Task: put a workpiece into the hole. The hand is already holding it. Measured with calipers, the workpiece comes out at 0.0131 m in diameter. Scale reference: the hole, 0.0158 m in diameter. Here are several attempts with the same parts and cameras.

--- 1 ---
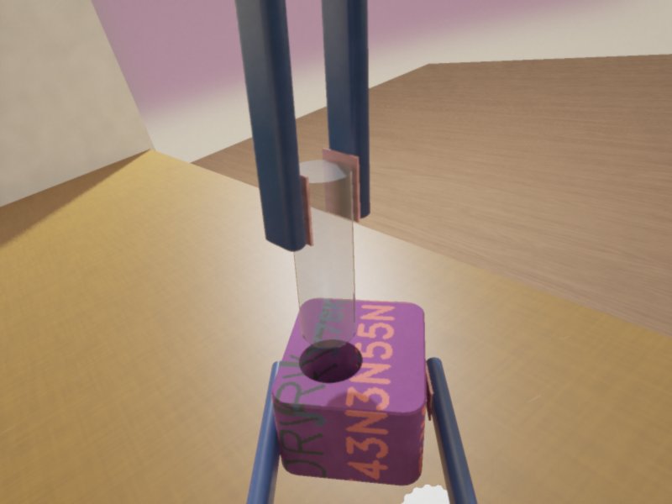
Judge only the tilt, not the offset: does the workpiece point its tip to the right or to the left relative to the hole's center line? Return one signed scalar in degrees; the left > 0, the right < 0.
0
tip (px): (329, 332)
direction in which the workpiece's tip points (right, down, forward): [0.04, 0.87, 0.49]

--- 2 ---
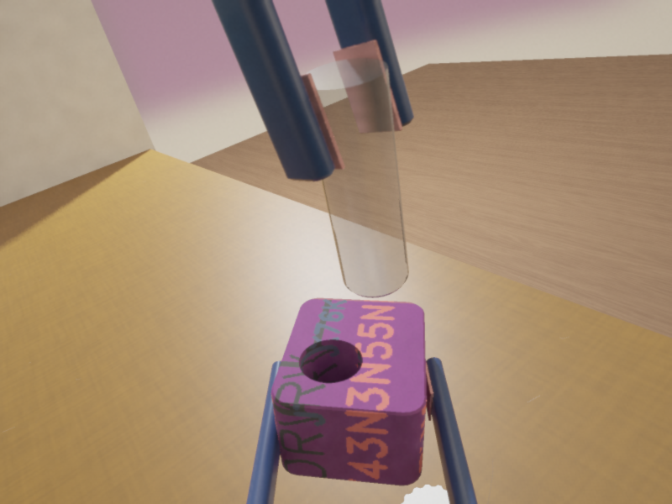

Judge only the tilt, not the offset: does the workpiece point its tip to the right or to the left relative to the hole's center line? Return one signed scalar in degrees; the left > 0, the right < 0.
-7
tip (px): (376, 277)
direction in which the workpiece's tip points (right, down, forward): [0.17, 0.78, 0.60]

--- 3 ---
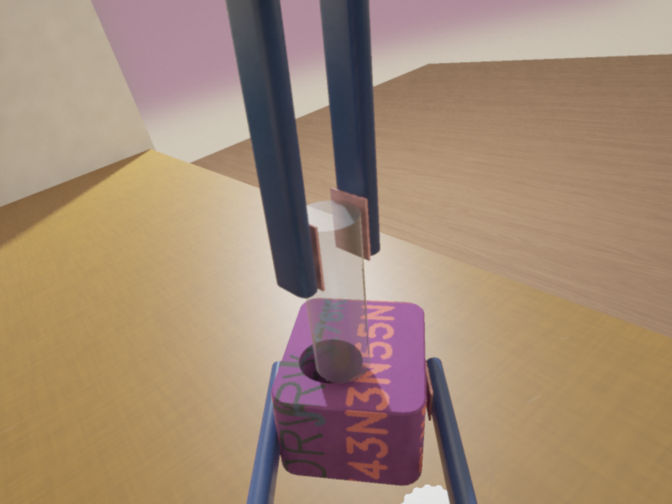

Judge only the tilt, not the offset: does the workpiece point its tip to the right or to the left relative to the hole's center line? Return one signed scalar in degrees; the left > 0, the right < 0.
-2
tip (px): (343, 365)
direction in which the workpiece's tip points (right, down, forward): [0.09, 0.85, 0.52]

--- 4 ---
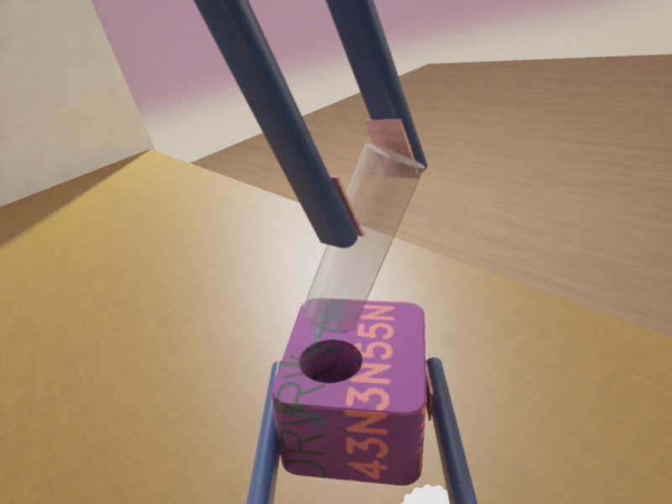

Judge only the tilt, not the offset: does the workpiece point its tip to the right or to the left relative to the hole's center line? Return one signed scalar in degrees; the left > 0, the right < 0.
23
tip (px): (328, 318)
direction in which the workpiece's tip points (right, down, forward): [-0.35, 0.88, 0.34]
